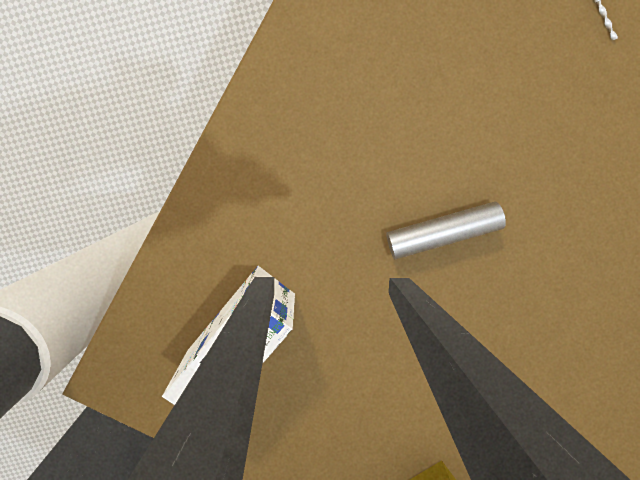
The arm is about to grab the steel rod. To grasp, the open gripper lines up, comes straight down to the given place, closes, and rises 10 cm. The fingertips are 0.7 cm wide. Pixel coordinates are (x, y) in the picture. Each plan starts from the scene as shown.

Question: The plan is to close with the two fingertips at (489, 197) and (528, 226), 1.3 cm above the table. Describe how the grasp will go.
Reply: A finger catches its edge, and pushes it aside.

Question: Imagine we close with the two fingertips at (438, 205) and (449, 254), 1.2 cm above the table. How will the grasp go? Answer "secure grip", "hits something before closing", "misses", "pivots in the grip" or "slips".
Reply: secure grip

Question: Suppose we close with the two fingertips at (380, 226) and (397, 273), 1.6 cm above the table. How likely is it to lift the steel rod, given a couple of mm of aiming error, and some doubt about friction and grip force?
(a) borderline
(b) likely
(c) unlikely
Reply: c

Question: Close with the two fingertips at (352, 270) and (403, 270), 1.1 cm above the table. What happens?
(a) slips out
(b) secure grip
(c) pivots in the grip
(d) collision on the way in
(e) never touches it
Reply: e

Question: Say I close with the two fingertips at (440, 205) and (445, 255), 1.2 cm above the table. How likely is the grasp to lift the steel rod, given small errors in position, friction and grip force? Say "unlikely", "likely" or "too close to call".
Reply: too close to call

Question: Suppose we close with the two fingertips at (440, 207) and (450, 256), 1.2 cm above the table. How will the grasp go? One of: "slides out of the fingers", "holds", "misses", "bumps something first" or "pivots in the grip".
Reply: holds
